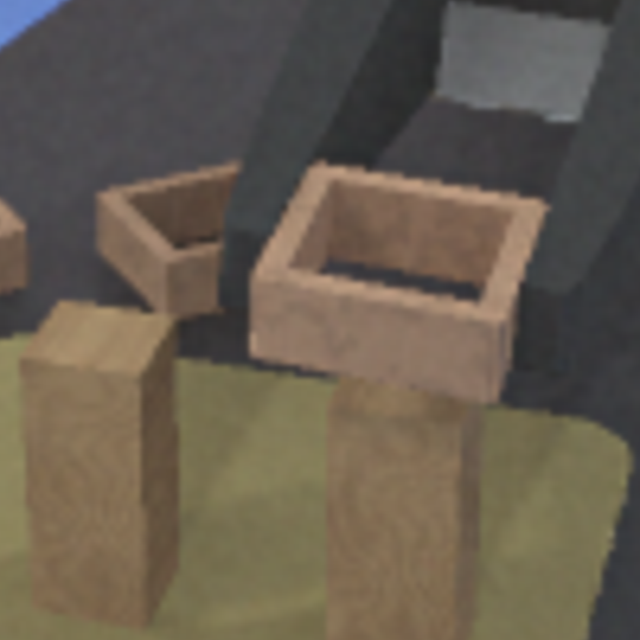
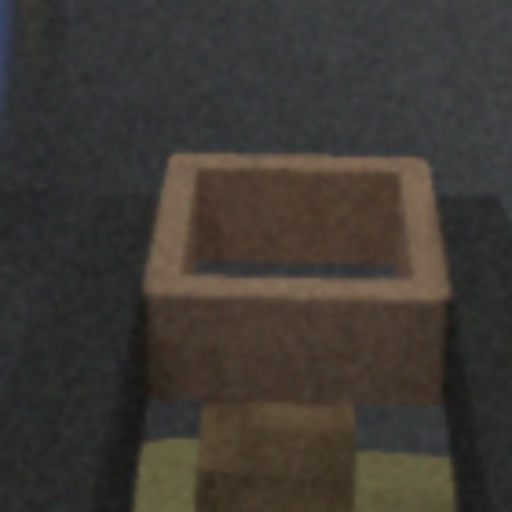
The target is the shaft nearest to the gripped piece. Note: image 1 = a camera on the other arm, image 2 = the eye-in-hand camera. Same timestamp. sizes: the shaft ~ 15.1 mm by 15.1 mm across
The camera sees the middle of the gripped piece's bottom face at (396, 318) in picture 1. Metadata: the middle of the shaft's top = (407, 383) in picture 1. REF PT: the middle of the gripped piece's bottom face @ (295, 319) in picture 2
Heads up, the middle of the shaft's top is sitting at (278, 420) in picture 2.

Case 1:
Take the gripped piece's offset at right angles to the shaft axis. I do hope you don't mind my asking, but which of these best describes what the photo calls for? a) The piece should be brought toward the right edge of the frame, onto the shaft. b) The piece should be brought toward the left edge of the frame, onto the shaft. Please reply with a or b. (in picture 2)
b

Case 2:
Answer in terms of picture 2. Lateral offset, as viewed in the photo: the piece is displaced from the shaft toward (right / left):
Right

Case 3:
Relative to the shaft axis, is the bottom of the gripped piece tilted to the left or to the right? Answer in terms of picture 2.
Right

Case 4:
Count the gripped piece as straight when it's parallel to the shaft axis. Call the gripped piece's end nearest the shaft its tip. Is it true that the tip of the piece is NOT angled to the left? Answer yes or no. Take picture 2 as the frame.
yes

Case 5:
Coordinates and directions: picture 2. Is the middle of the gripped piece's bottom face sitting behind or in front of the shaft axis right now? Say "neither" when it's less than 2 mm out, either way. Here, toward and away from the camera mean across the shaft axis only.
Behind

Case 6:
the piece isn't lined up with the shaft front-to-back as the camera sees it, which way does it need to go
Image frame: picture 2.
forward, toward the camera

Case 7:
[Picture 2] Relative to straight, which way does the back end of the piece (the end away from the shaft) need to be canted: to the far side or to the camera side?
Camera side

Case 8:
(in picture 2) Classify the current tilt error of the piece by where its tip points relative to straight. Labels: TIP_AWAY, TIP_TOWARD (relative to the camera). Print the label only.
TIP_TOWARD
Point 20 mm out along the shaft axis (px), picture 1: (411, 231)
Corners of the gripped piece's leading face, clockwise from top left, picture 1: (307, 239), (539, 280), (495, 407), (247, 358)
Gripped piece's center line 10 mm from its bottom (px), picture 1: (402, 244)
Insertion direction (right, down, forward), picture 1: [0.09, 0.90, 0.42]
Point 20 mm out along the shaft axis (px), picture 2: (293, 242)
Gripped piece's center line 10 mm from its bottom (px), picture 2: (297, 226)
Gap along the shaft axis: 9.8 mm
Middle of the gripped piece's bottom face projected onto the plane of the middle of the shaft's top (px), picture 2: (288, 403)
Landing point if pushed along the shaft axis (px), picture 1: (394, 392)

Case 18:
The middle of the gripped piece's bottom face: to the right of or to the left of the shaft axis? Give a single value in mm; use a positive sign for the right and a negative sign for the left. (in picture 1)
-1.5

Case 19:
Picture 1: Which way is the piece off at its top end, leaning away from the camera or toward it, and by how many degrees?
Toward the camera, 4°

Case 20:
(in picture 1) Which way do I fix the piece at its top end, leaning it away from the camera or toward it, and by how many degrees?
Away from the camera, 4°
